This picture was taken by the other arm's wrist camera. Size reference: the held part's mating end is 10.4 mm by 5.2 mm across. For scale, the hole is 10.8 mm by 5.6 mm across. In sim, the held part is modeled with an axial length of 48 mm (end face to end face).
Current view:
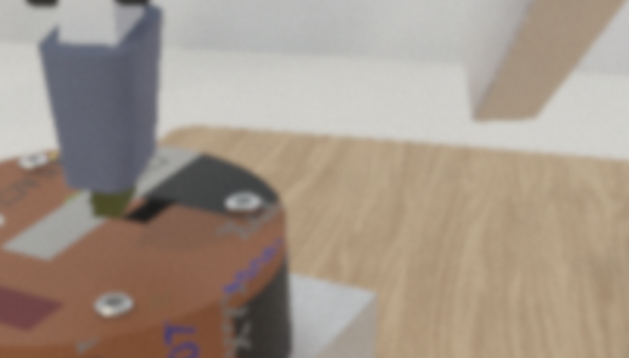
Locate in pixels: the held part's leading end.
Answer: [114, 205]
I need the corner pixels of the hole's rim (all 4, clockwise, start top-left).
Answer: [121, 218], [153, 196], [177, 201], [145, 224]
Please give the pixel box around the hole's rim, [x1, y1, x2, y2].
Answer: [121, 196, 177, 224]
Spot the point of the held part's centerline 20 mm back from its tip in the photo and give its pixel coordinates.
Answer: [107, 102]
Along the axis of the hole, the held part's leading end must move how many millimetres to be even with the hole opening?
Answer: 8.8 mm
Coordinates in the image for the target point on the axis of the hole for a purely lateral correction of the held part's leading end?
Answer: [144, 168]
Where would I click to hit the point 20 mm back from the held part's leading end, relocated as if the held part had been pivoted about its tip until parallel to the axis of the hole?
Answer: [102, 101]
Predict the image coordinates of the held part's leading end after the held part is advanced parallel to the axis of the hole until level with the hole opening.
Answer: [120, 248]
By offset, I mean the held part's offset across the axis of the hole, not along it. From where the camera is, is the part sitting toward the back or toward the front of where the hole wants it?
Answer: front
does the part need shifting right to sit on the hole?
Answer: yes
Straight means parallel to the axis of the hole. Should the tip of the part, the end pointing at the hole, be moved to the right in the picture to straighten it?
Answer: Yes
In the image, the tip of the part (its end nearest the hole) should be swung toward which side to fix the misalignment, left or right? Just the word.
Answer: right
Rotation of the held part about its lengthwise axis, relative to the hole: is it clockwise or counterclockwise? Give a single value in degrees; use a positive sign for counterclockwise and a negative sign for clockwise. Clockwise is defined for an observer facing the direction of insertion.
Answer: 19
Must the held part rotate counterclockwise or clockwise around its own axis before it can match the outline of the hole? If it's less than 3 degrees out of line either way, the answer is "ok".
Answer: clockwise
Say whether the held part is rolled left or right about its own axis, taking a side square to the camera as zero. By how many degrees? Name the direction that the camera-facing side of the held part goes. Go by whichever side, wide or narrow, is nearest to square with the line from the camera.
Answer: 19 degrees left
